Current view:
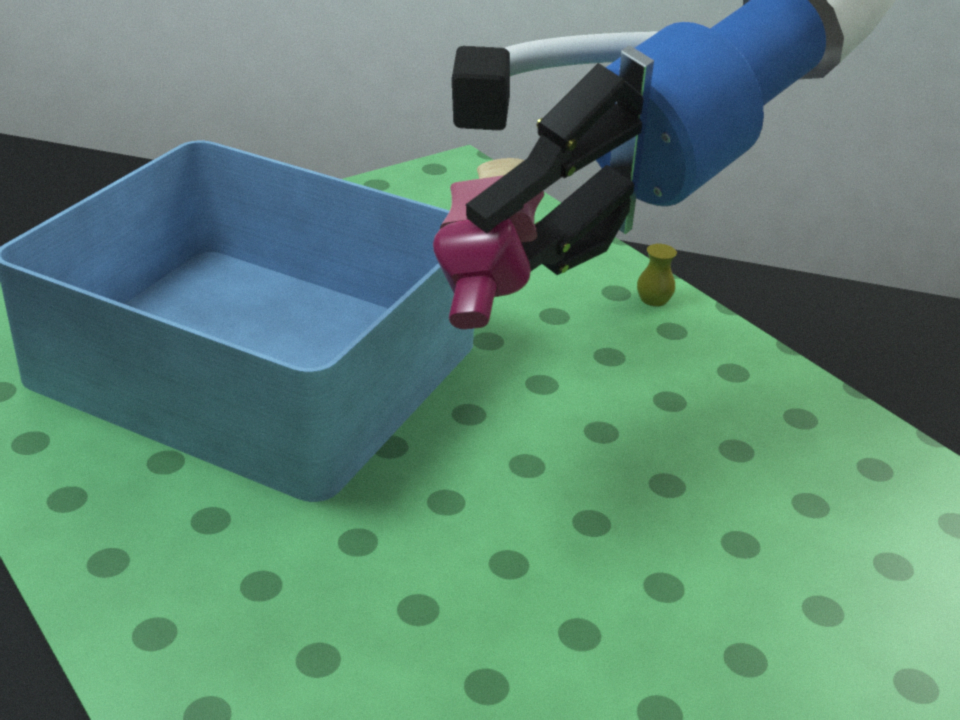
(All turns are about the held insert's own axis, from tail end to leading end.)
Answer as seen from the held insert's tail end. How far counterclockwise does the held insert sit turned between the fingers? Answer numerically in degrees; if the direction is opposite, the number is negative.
-18
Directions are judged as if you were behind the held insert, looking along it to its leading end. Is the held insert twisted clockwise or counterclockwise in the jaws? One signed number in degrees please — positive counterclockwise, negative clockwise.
-18
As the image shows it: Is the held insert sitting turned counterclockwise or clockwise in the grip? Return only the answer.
counterclockwise
